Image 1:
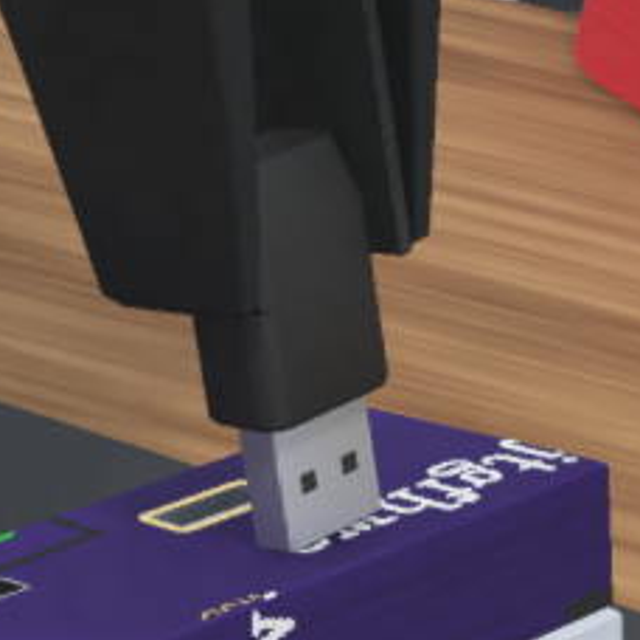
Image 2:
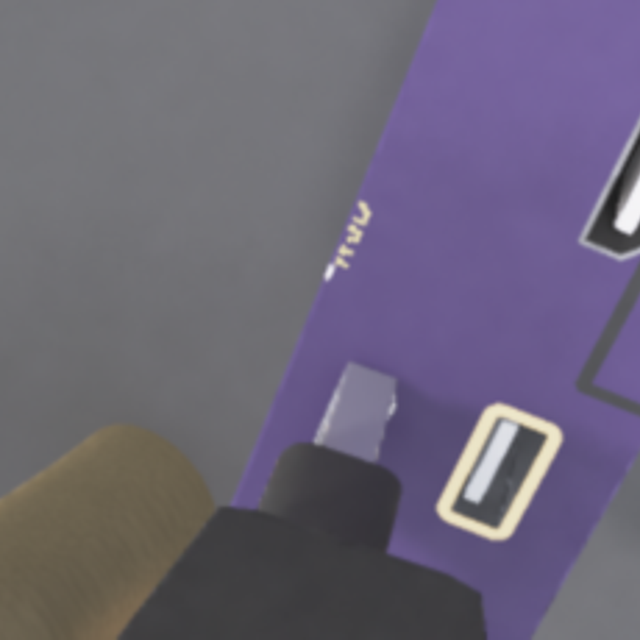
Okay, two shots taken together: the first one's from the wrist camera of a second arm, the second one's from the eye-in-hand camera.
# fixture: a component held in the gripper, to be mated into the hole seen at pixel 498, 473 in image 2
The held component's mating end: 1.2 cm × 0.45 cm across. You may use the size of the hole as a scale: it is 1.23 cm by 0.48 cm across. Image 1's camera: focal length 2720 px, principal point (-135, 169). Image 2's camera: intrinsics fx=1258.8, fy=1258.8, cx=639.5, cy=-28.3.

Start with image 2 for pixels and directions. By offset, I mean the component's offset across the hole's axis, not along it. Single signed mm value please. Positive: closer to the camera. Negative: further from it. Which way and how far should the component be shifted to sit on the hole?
-1.3
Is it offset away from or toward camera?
Toward
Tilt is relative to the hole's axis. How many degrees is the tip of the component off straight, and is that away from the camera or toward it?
4°, away from the camera
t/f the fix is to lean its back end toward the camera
false
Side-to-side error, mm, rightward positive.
-13.4 mm
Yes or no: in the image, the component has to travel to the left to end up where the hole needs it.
No
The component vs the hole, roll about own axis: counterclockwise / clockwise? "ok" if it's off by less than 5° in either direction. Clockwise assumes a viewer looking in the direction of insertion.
ok
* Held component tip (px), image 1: (320, 528)
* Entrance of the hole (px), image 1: (213, 505)
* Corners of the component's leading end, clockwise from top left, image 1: (255, 547), (346, 502), (383, 509), (292, 555)
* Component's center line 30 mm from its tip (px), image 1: (269, 207)
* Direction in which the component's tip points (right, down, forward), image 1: [0.18, 0.96, 0.20]
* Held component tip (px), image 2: (350, 422)
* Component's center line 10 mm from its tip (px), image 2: (323, 509)
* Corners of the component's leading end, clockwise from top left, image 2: (349, 359), (400, 377), (352, 483), (303, 466)
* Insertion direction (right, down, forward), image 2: [0.08, -0.38, 0.92]
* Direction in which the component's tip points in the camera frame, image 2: [0.00, -0.33, 0.94]
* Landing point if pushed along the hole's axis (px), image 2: (353, 416)
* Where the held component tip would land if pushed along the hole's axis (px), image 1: (320, 536)
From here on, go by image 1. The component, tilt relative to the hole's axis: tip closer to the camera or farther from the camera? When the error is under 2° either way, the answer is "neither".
neither
